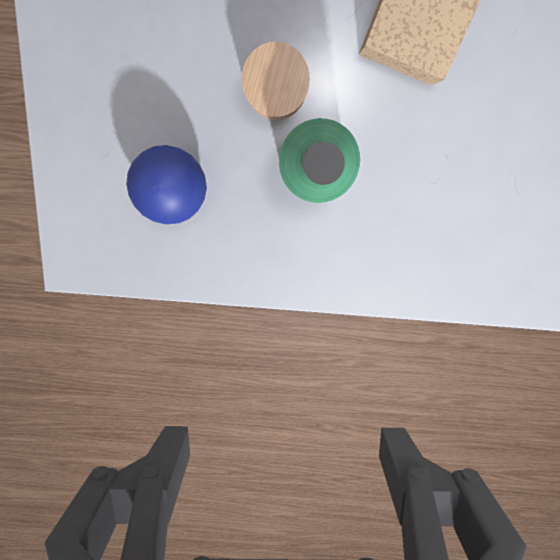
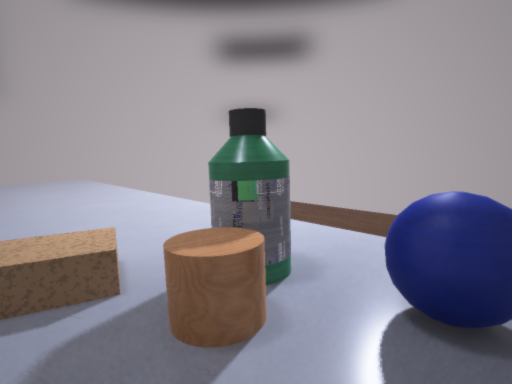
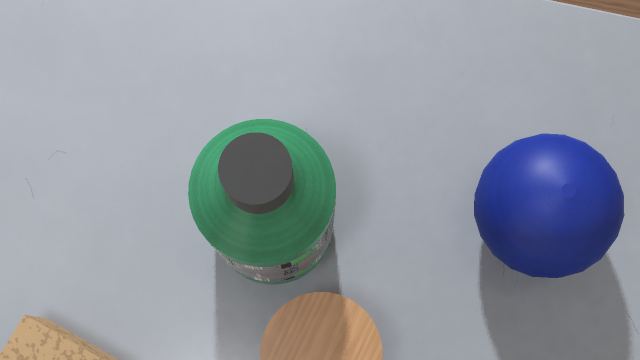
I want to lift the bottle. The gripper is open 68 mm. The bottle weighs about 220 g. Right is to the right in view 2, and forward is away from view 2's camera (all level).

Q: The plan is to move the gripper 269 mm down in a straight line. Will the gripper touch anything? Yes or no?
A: No
